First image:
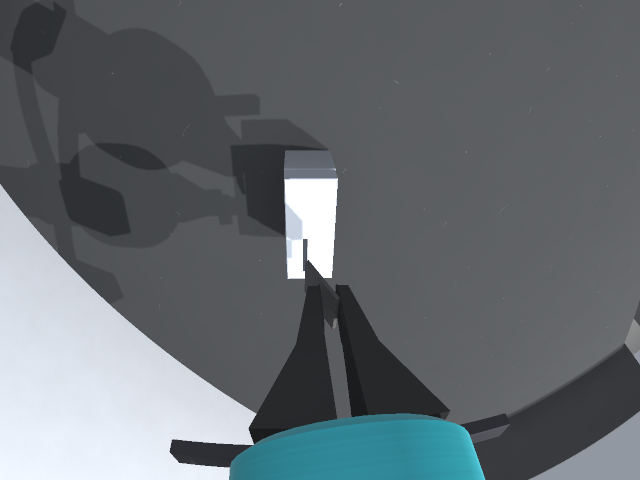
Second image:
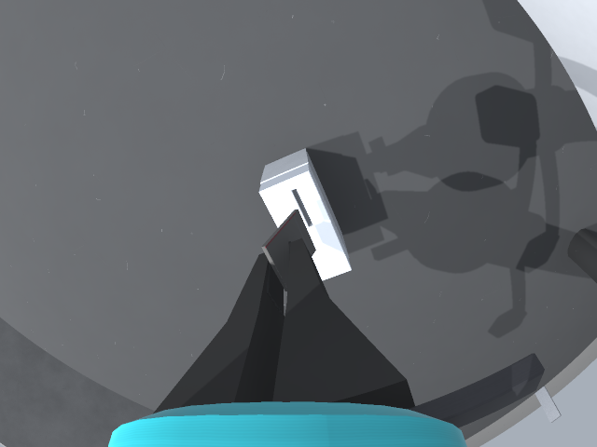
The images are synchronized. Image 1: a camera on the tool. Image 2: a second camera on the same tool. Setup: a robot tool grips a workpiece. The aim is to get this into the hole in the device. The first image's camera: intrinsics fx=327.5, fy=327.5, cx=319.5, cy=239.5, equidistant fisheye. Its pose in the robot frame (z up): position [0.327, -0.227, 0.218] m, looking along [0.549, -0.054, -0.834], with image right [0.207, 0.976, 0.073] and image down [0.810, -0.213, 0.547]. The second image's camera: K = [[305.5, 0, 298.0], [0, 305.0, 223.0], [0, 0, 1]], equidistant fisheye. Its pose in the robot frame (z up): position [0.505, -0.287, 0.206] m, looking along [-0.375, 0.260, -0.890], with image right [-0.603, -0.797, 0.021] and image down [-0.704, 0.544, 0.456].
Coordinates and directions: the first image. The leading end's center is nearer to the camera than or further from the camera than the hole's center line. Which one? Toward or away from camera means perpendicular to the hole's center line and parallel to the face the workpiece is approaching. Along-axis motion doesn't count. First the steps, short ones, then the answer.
The first image: leading end at (306, 276), hole at (305, 255)
The second image: leading end at (305, 230), hole at (302, 208)
Let g be the gap along the axis, d the offset away from the first image's camera, and s the offset to the right in the first image
s ≈ 0.1 mm
In the first image it looks 11.7 mm out along the axis: 0.59 g + 0.81 d = 11.7
In the second image it looks 10.6 mm out along the axis: 0.41 g - 0.85 d + 0.34 s = 10.6
Solving: g = 22.2 mm, d = -1.7 mm
=> nearer
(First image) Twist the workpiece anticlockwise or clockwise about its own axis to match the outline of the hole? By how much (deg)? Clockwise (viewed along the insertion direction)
0 degrees
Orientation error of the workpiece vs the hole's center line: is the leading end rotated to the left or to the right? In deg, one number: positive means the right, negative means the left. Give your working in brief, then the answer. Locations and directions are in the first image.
Leading end at (306, 276)
30 mm back along its center line: (334, 311)
If it were straight, that would be at (308, 314)
The difference has a component of 25.6 px to the right
At about 1.97 px/mm, that's 25.6 / 1.97 = 13.0 mm
Its tail end leans asin(13.0 / 30) = 26° that way, so its leading end points to the left
=> -26
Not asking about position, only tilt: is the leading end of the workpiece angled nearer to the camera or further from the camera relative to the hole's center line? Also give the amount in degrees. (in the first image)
nearer, 6 degrees
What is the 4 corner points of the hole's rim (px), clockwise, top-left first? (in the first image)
(302, 239), (307, 239), (306, 271), (302, 271)
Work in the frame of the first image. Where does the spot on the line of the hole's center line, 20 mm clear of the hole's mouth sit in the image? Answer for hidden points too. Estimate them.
(306, 276)
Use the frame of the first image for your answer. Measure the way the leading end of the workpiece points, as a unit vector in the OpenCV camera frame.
[-0.50, -0.54, 0.68]
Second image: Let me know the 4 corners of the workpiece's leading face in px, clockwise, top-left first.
(294, 209), (298, 208), (316, 249), (312, 250)
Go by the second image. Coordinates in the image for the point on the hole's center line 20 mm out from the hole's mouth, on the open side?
(304, 225)
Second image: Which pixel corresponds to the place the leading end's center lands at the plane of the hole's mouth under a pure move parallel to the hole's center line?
(304, 211)
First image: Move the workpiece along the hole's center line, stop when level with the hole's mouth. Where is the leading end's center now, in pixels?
(304, 253)
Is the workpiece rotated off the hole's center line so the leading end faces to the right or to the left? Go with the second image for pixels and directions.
right
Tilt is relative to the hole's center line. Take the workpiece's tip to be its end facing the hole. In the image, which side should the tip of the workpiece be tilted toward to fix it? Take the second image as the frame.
Left
